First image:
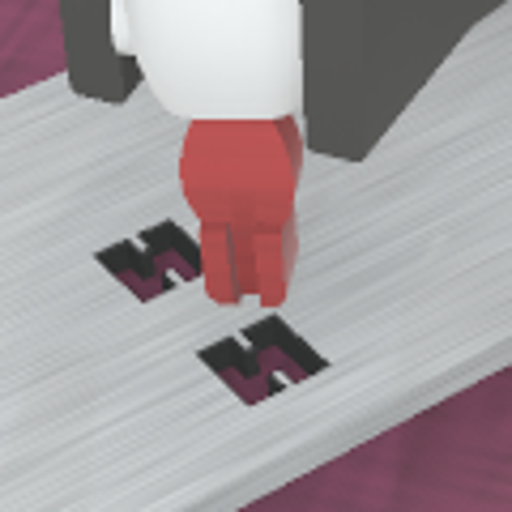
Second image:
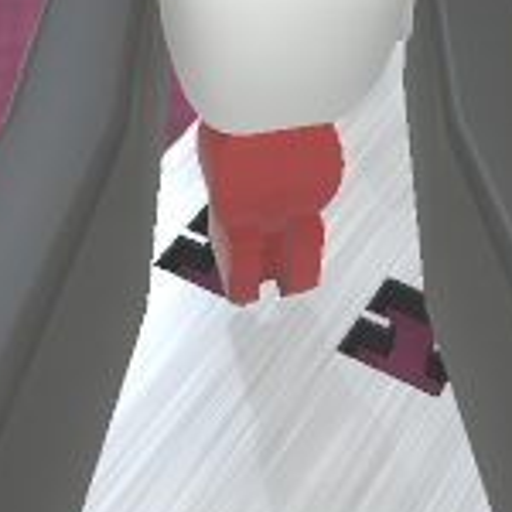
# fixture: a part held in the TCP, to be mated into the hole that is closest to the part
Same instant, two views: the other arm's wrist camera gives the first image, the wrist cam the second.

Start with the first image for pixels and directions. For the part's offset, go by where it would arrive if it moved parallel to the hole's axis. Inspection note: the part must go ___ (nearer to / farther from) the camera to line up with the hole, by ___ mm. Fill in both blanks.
Nearer to, 8 mm

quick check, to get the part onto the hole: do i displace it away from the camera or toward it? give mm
toward the camera, 8 mm

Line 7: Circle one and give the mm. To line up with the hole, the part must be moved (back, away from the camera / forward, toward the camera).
Forward, toward the camera, 8 mm

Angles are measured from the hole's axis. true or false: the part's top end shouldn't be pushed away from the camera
true

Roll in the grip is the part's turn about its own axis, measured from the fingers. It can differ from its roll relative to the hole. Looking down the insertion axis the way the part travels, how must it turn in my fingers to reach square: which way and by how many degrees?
Clockwise, 15.2 degrees

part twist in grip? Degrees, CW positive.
-15.2°

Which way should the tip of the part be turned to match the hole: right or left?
Left

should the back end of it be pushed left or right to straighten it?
right

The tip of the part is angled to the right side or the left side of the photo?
It is angled to the right side.

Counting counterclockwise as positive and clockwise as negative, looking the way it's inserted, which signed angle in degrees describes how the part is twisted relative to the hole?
-44.1°
